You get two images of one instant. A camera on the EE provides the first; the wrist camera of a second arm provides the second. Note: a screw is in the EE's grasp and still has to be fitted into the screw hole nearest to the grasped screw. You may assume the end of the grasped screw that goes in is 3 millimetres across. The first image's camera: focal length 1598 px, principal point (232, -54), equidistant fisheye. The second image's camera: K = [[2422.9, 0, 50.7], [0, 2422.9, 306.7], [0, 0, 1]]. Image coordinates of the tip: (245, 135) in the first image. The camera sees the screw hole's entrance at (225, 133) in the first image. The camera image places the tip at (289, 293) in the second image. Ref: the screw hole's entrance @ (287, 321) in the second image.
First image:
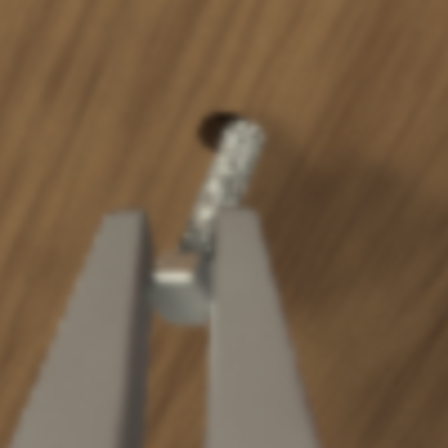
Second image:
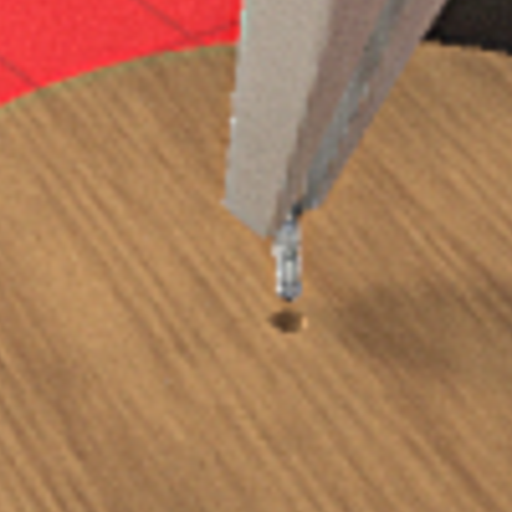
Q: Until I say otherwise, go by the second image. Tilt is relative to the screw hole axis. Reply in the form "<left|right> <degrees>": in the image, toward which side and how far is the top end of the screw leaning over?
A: left 6
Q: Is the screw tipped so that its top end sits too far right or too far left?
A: left
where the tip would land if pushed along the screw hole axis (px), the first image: (247, 117)
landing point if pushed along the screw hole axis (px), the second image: (287, 308)
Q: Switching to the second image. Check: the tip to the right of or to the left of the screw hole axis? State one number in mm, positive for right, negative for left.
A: -0.2
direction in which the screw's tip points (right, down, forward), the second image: [0.10, 0.72, 0.69]
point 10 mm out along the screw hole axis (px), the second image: (294, 253)
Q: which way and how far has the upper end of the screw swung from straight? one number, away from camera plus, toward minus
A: -7°
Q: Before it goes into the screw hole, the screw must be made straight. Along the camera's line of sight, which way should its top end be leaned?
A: Away from the camera
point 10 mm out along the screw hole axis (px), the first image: (213, 214)
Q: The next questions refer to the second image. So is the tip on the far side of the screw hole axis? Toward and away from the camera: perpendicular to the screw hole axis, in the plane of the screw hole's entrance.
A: yes
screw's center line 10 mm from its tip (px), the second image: (286, 231)
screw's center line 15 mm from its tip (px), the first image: (194, 262)
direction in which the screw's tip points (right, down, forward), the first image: [0.24, -0.50, 0.83]
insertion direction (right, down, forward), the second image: [-0.02, 0.80, 0.61]
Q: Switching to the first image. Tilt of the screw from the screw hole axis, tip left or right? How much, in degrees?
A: right, 9°
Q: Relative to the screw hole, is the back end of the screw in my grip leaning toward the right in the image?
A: No
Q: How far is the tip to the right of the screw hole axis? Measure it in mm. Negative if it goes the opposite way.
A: 1.6
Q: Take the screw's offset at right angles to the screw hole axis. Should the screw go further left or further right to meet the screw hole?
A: left
